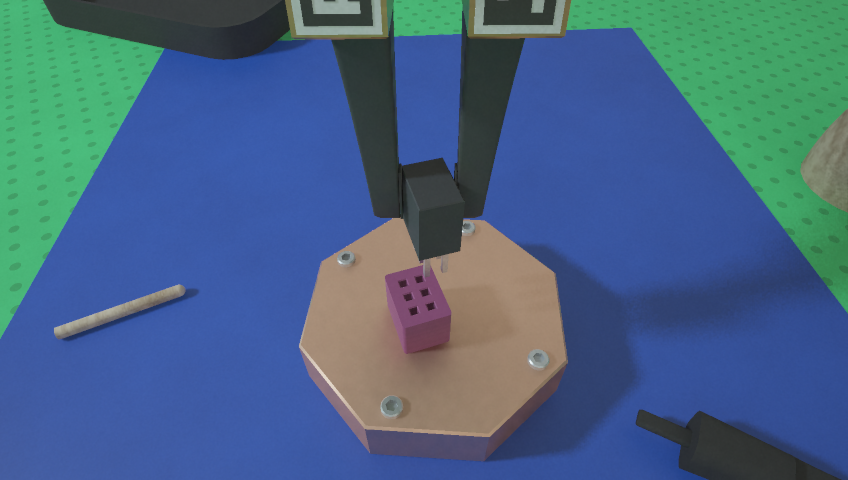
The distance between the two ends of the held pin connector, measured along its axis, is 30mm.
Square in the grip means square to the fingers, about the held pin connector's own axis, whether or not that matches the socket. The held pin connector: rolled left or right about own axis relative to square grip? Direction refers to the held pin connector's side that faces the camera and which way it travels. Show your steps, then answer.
Across its bottom, its midline runs from [418, 261] to [440, 256]
Square in the fingers, that would run from [418, 258] to [441, 258]
So it's rolled about 17° right
Final answer: right
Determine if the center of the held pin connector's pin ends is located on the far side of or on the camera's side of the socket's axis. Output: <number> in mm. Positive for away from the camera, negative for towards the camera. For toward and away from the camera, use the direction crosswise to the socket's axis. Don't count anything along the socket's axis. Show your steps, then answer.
Bottom at [429, 258], socket at [417, 294]
Gap along the axis ≈ 8.5 mm
Pushed straight in, it lands at [429, 277]
Its miss has a component of 16.9 px away from the camera
Scale that way ≈ 2.75 px/mm
Offset = 16.9 / 2.75 = 6.1 mm
Final answer: 6.1
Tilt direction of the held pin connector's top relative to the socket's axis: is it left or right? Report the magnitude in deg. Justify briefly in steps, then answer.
Bottom at [429, 258]
20 mm back along its center line: [430, 210]
If it were straight, that would be at [430, 208]
The difference has a component of 0.6 px right
At about 3.93 px/mm, that's 0.6 / 3.93 = 0.2 mm
Its top leans asin(0.2 / 20) = 1° that way, so its bottom points left
Final answer: right, 1°
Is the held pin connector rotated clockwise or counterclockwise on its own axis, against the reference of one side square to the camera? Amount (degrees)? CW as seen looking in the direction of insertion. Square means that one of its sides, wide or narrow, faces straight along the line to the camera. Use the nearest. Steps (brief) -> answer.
Across its bottom, its midline runs from [418, 261] to [440, 256]
Square to the camera, that would run from [418, 258] to [441, 259]
So it's rolled about 18° counterclockwise
Final answer: counterclockwise, 18°
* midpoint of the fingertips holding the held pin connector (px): [428, 213]
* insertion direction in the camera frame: [0.00, 0.68, 0.74]
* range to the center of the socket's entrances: 14.7 cm
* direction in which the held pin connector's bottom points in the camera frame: [0.00, 0.65, 0.76]
